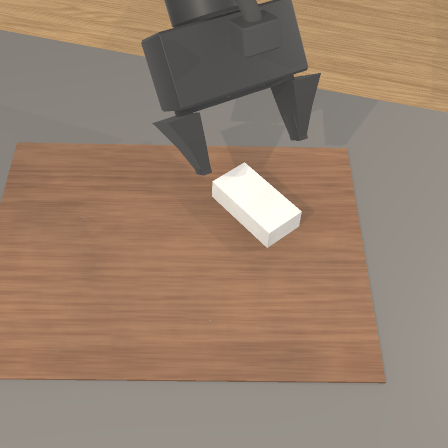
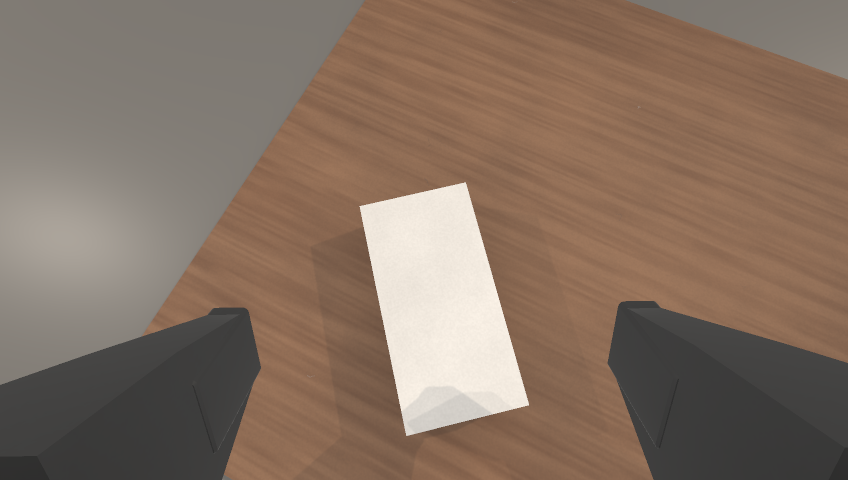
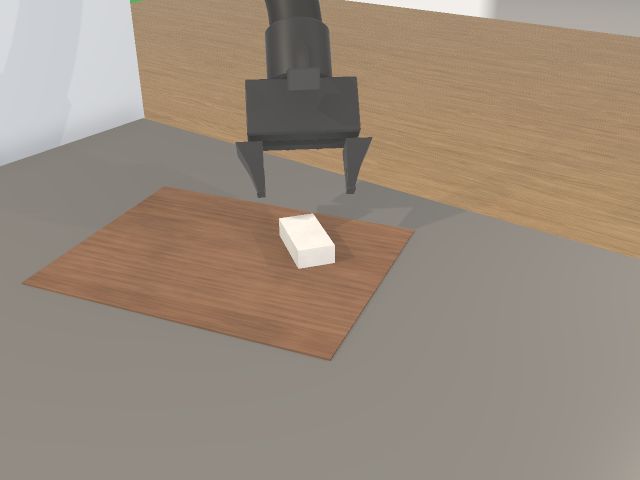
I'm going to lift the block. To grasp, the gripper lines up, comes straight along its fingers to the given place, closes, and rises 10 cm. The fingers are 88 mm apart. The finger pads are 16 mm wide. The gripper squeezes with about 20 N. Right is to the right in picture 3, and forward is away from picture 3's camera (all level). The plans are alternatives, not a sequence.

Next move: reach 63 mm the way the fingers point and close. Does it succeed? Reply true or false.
true

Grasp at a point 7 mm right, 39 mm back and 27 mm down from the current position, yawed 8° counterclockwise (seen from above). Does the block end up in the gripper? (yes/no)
no

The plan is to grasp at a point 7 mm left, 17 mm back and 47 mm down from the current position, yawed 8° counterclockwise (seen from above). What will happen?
It's held firmly, and lifts cleanly.

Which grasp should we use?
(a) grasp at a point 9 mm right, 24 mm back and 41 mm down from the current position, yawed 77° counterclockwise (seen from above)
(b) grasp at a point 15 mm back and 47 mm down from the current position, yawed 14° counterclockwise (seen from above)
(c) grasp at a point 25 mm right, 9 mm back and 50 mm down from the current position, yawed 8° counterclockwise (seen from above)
(b)

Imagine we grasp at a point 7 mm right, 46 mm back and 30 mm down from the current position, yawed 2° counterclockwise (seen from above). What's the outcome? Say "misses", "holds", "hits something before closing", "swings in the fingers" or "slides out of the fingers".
misses

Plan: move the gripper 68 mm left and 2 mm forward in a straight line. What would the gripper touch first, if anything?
Nothing
